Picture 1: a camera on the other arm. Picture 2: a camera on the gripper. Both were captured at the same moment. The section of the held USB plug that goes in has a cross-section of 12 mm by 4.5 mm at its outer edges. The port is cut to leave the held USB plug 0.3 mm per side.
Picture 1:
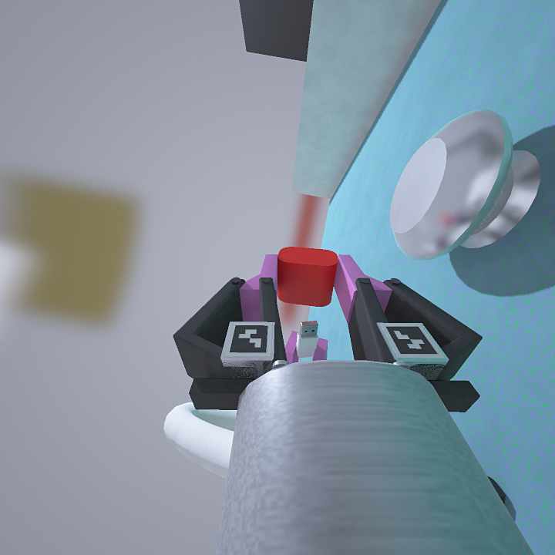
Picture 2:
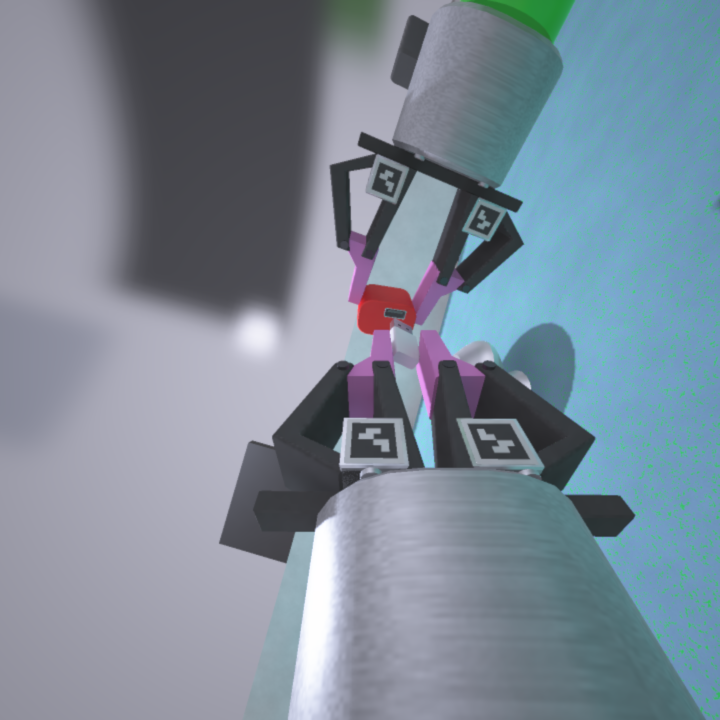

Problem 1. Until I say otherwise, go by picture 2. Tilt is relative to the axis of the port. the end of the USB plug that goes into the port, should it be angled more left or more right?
left
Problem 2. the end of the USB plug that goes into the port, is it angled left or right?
right
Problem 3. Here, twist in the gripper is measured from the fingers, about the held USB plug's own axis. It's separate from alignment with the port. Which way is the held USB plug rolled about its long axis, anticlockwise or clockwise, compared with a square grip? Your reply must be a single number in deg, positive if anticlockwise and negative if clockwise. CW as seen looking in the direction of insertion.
-29
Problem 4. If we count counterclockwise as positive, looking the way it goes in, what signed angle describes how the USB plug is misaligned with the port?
-19°
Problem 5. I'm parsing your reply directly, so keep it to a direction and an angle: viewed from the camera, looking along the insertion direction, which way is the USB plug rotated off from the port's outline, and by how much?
clockwise 19°
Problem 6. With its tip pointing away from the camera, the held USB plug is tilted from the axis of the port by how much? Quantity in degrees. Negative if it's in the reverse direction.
-1
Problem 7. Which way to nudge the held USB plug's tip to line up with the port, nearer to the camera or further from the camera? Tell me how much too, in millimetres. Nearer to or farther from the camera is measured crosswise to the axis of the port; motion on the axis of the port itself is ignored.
0.9 mm further
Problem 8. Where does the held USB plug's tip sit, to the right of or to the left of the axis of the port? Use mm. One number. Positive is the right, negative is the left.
1.9
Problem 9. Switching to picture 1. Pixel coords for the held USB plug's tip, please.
(309, 323)
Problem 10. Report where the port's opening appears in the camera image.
(309, 300)
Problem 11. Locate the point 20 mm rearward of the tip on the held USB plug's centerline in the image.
(306, 341)
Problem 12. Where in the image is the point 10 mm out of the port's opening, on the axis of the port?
(308, 311)
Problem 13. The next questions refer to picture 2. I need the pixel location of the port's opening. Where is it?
(395, 313)
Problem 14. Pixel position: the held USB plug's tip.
(400, 325)
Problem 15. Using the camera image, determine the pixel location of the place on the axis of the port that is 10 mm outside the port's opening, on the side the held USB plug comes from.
(396, 320)
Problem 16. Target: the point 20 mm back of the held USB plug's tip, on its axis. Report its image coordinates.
(403, 344)
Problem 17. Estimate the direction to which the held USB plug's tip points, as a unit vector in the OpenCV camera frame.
[0.05, -0.58, 0.81]
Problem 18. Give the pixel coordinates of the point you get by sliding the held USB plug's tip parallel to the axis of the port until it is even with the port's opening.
(397, 311)
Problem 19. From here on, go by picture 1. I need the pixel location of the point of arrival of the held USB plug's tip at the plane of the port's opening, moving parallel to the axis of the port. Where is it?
(311, 302)
